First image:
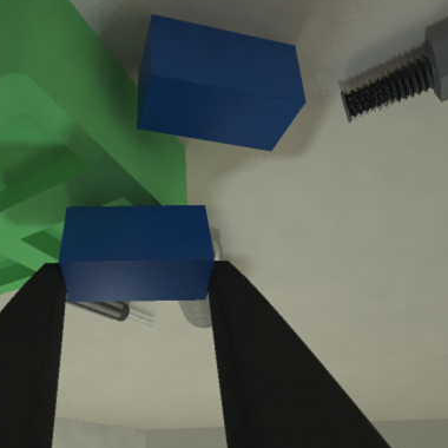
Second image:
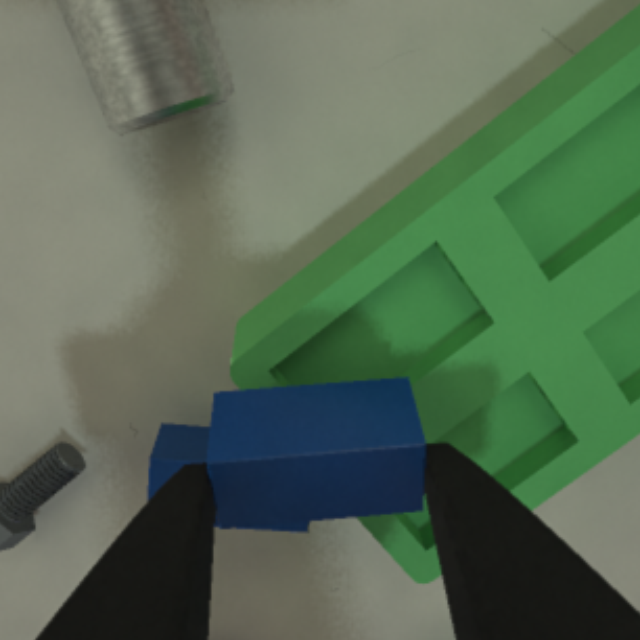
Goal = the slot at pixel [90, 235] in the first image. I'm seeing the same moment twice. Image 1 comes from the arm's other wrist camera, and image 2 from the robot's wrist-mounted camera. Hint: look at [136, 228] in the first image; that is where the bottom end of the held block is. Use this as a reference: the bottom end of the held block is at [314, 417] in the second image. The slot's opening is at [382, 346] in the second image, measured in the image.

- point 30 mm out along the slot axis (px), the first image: [83, 317]
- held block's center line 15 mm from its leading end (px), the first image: [136, 263]
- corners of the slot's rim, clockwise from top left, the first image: [19, 239], [123, 196], [163, 231], [65, 264]
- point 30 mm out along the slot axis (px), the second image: [408, 395]
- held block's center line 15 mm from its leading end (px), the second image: [318, 463]
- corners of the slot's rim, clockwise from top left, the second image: [267, 371], [436, 240], [495, 322], [332, 444]
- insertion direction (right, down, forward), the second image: [-0.13, -0.33, 0.94]
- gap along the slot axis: 0.5 cm
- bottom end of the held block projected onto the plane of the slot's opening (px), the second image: [313, 408]
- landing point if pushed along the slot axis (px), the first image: [136, 215]
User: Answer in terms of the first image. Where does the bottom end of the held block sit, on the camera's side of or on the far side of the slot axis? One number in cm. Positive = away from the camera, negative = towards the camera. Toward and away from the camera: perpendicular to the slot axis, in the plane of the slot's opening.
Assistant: -1.5
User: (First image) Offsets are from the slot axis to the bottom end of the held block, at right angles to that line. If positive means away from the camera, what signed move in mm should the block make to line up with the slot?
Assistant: +15 mm
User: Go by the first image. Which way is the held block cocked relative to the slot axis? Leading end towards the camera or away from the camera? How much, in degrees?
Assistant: 16° away
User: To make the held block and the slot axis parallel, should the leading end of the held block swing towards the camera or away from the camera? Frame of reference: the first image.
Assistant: towards
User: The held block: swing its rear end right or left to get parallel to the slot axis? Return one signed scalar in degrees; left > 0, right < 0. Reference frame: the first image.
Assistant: +1
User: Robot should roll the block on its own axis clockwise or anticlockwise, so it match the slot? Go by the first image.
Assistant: anticlockwise
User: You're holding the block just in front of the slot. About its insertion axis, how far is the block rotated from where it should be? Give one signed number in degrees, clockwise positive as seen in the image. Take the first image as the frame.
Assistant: +34°
